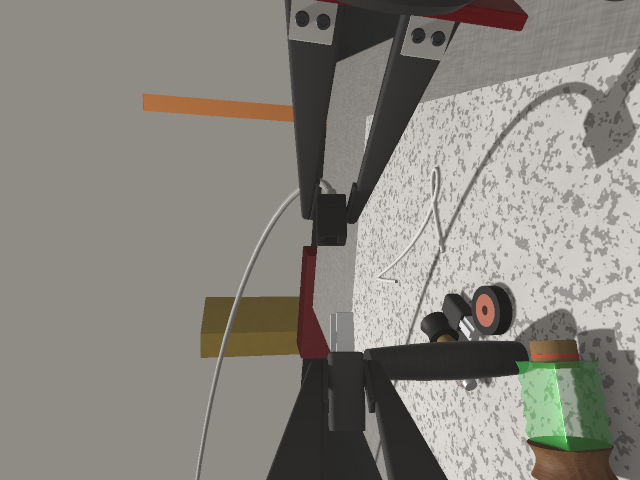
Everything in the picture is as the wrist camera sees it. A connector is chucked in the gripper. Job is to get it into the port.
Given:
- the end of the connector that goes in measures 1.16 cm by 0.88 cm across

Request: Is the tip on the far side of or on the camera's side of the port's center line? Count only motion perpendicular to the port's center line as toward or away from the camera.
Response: camera's side
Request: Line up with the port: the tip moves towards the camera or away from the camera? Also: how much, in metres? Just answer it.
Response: away, 0.046 m
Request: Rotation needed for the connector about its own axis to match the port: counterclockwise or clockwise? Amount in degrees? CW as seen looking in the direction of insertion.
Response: 0°
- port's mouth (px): (331, 241)
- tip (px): (343, 314)
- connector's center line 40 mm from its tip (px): (346, 424)
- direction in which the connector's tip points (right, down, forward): [0.00, -0.94, 0.35]
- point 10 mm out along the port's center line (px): (331, 258)
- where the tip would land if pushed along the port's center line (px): (341, 205)
